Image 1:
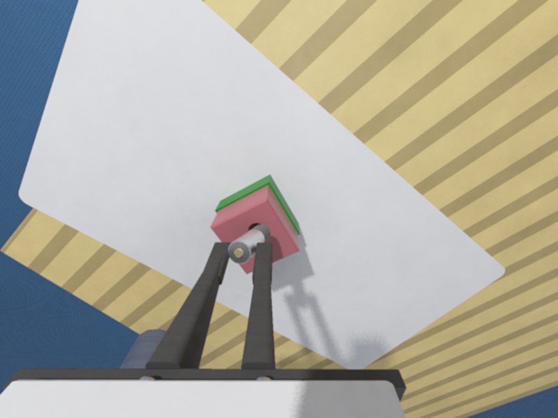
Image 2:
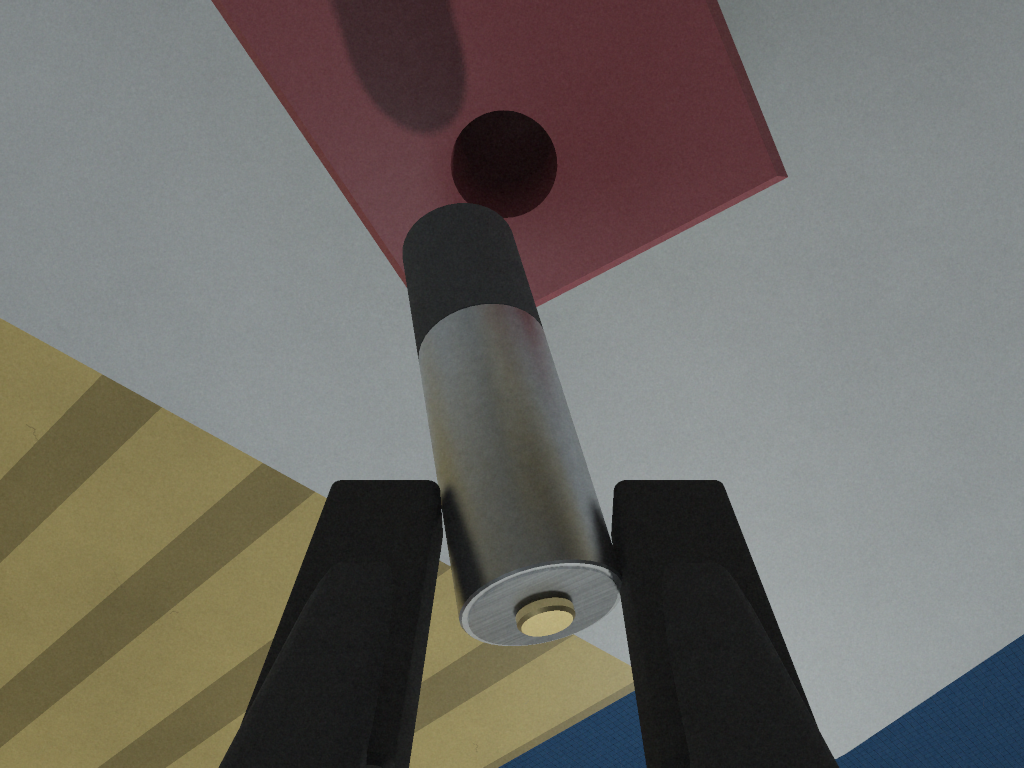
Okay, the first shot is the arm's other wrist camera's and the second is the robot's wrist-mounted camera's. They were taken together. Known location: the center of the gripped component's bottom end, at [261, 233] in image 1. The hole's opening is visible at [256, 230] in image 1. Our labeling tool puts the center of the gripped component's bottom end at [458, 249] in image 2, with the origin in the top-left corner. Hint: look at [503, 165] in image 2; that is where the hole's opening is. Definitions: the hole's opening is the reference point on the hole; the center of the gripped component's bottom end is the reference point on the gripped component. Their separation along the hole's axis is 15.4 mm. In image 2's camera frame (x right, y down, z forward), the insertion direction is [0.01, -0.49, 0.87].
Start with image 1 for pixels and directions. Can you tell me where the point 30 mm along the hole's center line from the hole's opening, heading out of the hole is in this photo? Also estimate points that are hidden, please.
[253, 251]
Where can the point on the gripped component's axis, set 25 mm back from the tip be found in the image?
[252, 241]
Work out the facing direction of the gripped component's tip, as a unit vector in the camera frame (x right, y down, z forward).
[0.19, -0.12, 0.97]
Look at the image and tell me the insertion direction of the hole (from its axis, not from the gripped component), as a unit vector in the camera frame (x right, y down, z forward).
[0.00, -0.43, 0.90]
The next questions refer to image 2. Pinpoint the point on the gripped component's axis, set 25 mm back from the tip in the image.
[492, 393]
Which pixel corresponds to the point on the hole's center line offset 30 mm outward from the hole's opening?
[497, 234]
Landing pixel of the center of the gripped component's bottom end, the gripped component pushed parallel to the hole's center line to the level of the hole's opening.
[466, 213]
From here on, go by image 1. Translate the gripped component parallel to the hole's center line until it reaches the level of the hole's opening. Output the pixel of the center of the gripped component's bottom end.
[263, 223]
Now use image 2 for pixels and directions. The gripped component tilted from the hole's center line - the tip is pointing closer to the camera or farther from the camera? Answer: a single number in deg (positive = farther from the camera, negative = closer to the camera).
-16
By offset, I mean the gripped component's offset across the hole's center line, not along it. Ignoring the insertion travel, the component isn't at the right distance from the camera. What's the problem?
It's too far from the camera.
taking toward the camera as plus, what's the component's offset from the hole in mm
-7.6 mm
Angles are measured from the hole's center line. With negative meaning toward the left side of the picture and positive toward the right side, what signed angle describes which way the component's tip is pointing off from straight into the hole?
-15°
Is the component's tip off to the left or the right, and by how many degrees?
The left, 15°
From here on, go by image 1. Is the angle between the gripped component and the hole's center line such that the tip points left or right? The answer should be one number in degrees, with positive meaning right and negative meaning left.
14
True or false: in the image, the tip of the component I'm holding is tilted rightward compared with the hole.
True
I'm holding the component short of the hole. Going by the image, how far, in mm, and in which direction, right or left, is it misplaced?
4.5 mm, right
